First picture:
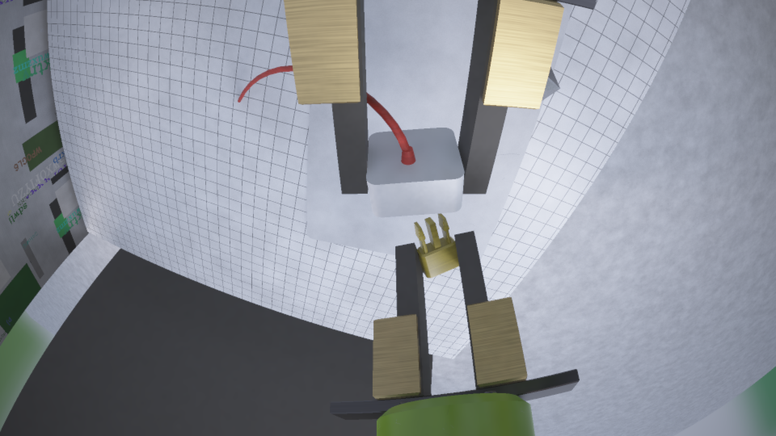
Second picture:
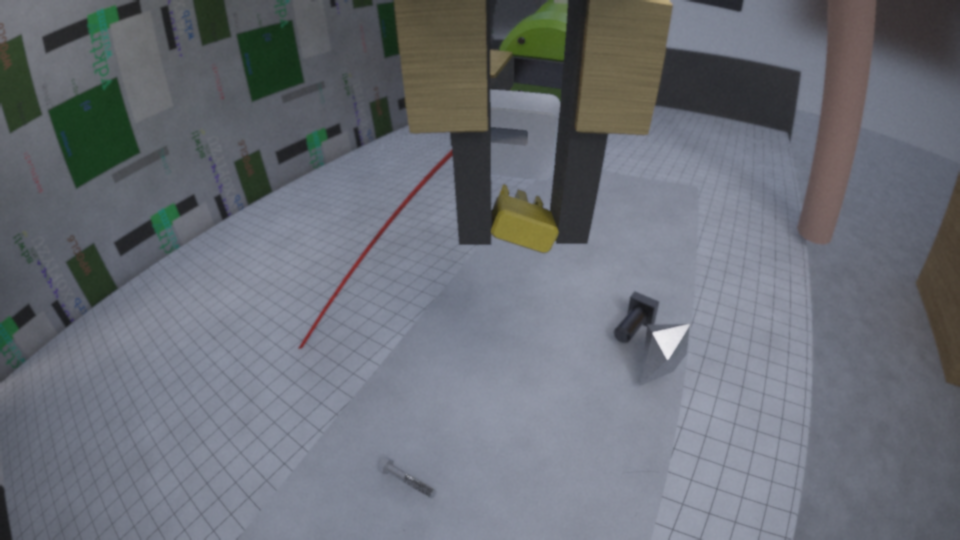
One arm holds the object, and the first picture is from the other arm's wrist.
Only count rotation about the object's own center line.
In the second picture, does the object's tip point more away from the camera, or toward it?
away
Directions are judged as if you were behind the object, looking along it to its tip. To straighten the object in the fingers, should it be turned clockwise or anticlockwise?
anticlockwise
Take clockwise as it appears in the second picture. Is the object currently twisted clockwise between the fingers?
yes
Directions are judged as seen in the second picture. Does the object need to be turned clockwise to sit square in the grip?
no
